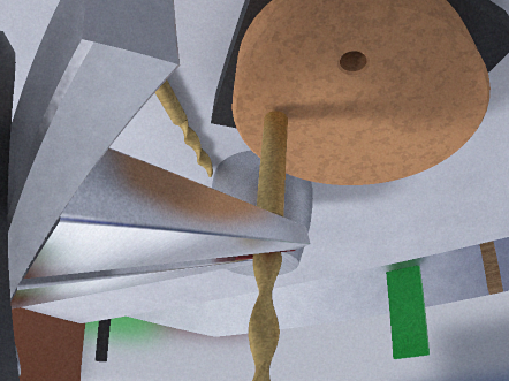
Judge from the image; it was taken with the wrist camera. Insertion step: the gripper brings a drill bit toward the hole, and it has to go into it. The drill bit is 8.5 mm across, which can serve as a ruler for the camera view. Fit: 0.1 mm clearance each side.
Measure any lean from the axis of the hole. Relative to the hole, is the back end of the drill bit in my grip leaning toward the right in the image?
No

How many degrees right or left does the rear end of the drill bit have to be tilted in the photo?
2° right.

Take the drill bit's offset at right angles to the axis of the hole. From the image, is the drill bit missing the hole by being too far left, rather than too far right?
Yes

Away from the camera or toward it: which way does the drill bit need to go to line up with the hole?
toward

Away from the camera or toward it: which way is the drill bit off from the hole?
away

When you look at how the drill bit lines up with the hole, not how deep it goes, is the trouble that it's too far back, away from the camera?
Yes

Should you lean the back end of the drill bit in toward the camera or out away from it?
away
